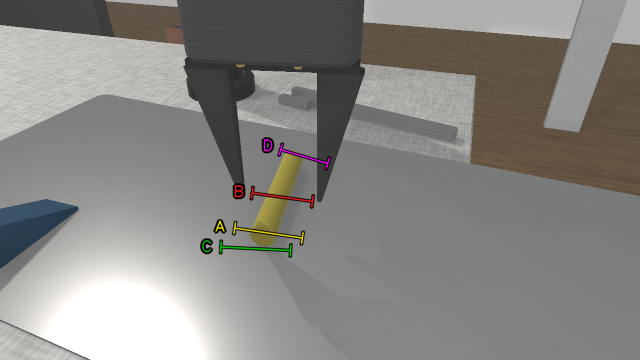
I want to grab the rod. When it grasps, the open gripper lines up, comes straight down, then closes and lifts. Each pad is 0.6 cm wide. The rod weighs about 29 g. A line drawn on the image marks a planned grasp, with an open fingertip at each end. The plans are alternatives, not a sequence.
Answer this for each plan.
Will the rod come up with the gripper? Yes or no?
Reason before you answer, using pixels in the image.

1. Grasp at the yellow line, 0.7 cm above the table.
Open fingertips: (234, 228) and (302, 238)
Way in: clear.
The fingers overlap it by 1.2 cm from their tips.
Width at the pads: 1.8 cm
Once gripped, the pads press on it about 5° from head-on.
Weight: about 29 g
Center of mass: (279, 193), 5.0 cm horizontally from the middle of where it's gripped
The pads can hold that.
Answer: Yes

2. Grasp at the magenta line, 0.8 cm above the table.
Open fingertips: (280, 149) and (327, 163)
Way in: clear.
Between the pads: nothing. They close 0.6 cm to the side of it.
Answer: No
